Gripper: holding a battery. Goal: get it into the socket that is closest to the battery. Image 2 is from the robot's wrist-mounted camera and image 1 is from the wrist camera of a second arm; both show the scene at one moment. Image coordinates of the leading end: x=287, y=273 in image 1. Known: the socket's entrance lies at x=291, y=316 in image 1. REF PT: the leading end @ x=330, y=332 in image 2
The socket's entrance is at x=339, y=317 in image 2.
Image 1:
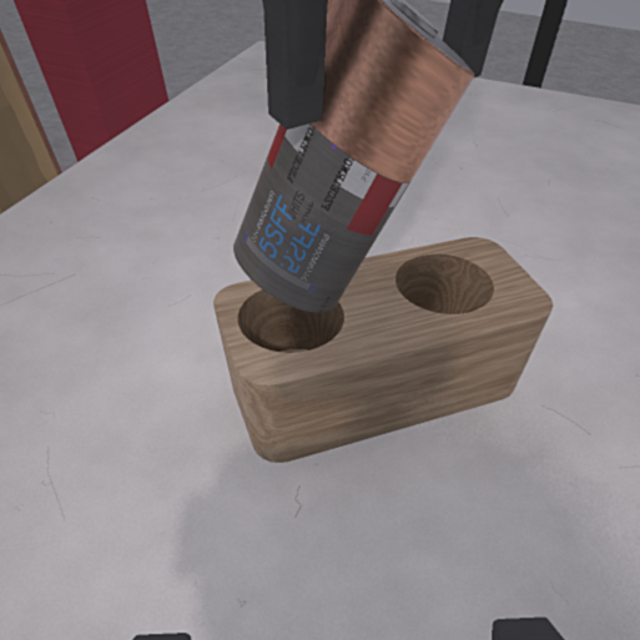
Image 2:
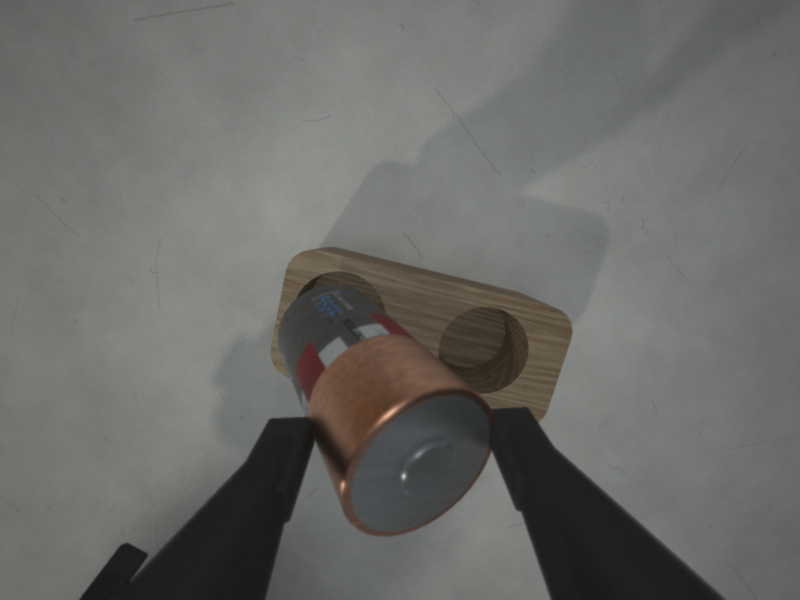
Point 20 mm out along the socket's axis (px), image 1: x=287, y=257
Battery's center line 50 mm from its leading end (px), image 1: x=382, y=80
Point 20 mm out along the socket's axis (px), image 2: x=330, y=331
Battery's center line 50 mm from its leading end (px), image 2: x=400, y=428
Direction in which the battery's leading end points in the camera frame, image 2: [-0.45, -0.33, 0.83]
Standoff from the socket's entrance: 15.9 mm
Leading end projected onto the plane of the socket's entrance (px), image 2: x=337, y=320
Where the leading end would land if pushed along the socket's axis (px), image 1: x=291, y=318
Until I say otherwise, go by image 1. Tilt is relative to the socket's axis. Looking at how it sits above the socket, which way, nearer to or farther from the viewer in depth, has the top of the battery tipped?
Away from the viewer
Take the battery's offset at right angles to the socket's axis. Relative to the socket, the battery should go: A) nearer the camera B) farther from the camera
B
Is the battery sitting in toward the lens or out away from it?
in
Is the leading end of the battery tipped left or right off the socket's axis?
Left
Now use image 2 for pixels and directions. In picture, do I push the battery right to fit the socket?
Yes
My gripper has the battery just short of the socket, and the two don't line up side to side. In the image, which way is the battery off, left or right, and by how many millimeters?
Left, 0.8 mm
